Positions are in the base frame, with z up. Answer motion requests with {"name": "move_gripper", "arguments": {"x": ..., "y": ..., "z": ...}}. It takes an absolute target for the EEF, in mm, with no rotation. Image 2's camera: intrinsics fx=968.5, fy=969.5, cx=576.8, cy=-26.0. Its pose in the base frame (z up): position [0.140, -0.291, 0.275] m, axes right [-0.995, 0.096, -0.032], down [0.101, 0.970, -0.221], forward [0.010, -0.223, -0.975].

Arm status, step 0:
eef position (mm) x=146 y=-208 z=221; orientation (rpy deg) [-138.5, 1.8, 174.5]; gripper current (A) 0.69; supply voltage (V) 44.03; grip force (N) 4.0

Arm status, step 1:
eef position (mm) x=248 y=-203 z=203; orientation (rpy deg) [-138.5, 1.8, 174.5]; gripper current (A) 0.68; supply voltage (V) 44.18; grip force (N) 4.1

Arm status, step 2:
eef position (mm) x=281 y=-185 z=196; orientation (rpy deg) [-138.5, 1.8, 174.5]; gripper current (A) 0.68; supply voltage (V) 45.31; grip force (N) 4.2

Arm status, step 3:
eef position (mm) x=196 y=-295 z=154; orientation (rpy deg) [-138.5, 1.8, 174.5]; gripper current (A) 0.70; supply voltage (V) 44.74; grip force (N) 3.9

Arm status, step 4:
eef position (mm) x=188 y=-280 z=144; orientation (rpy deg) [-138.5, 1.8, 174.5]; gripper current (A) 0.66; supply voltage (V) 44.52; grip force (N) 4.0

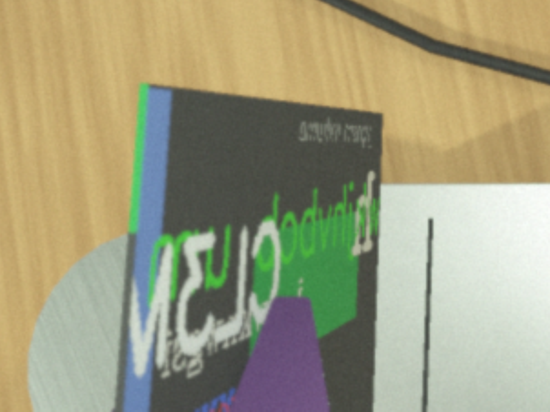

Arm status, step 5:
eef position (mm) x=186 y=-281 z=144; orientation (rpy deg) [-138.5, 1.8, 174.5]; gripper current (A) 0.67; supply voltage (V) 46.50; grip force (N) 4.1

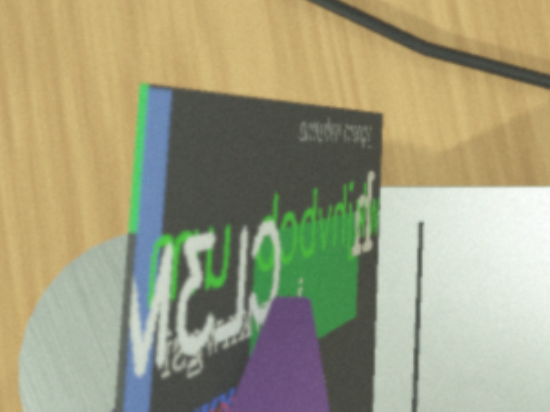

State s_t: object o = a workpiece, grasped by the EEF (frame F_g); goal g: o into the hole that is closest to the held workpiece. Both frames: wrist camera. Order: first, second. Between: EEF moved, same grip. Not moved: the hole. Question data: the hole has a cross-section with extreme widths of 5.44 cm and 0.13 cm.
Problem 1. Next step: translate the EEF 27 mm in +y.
{"name": "move_gripper", "arguments": {"x": 186, "y": -254, "z": 144}}
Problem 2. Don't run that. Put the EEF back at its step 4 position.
{"name": "move_gripper", "arguments": {"x": 188, "y": -280, "z": 144}}
